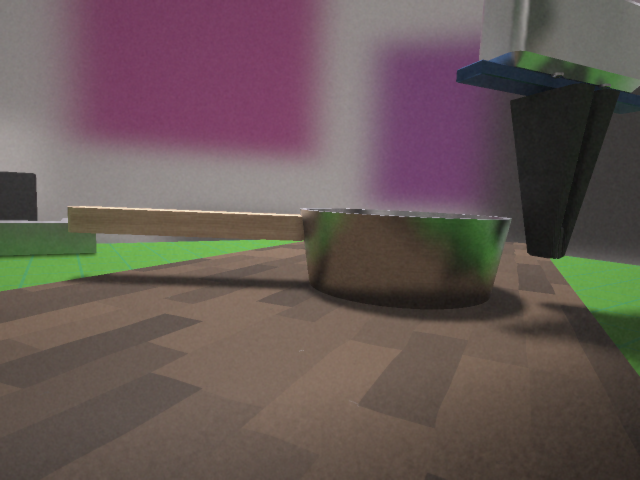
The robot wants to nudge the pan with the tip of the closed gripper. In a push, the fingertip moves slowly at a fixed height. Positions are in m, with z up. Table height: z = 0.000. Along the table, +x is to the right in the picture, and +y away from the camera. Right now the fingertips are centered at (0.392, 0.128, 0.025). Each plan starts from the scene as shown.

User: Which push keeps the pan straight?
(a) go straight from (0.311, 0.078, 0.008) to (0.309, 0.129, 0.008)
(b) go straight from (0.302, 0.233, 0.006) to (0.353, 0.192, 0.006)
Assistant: (a)

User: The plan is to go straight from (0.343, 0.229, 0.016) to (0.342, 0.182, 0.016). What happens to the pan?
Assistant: It slides, and turns clockwise by about 20° (seen from above).

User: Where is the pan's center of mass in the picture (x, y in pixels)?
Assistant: (378, 257)

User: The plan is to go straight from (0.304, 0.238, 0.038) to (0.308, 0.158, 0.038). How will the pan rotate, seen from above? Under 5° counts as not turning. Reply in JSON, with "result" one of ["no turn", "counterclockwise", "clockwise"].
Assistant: {"result": "no turn"}

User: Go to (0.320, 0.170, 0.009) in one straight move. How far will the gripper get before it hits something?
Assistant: About 0.007 m

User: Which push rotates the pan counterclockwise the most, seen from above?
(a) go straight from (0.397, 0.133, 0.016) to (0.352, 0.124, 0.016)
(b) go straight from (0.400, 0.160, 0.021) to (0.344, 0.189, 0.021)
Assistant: (b)
